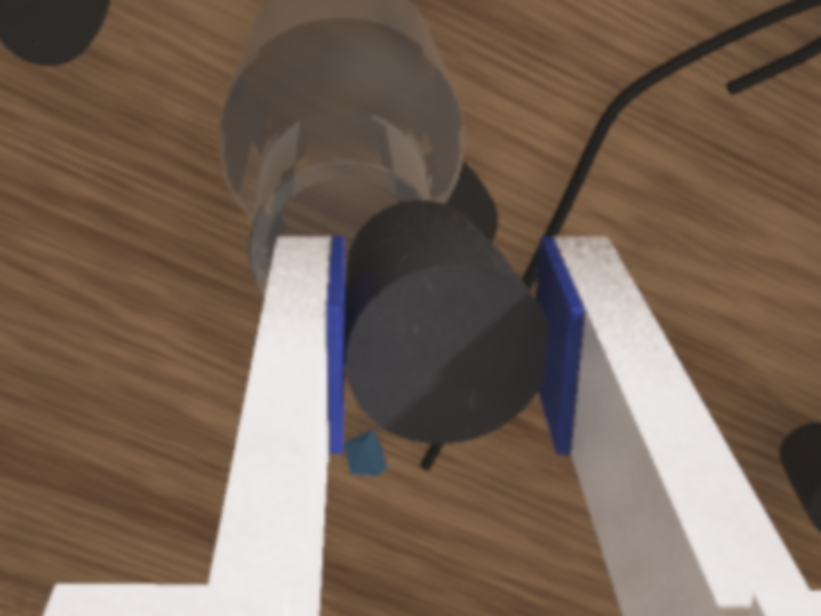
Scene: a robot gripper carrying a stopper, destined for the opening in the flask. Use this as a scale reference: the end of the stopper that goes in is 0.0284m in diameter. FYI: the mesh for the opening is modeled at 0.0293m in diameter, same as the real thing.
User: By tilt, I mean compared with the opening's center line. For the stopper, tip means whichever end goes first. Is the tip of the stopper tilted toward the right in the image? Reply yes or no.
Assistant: no

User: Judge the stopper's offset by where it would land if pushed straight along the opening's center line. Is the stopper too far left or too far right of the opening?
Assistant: right

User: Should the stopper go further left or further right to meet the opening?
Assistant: left

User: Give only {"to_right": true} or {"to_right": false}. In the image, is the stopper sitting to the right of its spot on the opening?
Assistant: {"to_right": true}

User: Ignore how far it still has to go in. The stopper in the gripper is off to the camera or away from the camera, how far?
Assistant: To the camera, 1.1 mm.

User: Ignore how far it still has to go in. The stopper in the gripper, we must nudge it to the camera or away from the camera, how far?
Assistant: Away from the camera, 1.1 mm.
